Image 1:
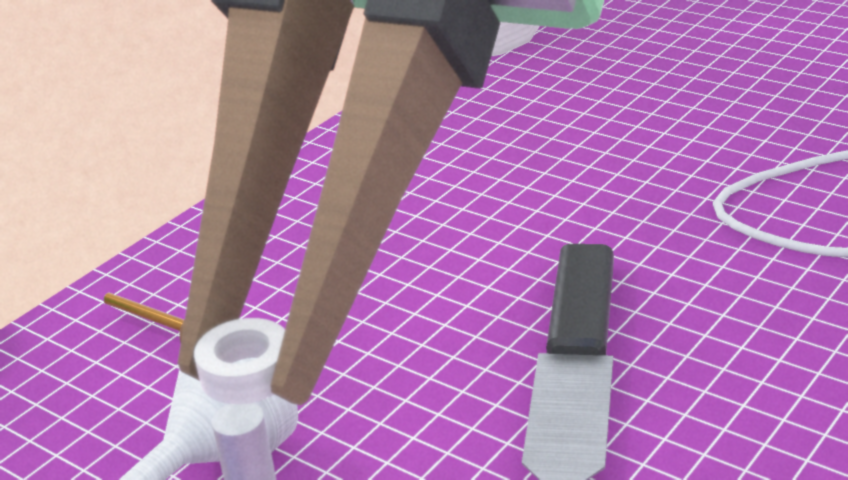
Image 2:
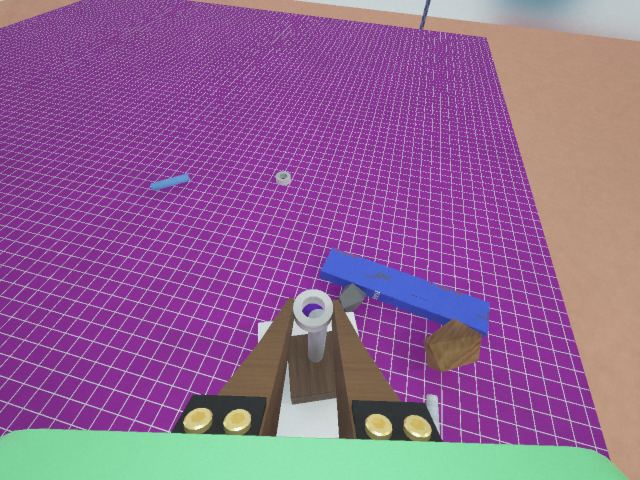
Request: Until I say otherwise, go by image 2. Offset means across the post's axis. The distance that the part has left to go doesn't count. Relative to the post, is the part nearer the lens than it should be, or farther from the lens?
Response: Nearer

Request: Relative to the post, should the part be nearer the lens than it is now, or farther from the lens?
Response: Farther

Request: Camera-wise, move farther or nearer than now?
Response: Farther

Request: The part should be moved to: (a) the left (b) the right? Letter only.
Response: b
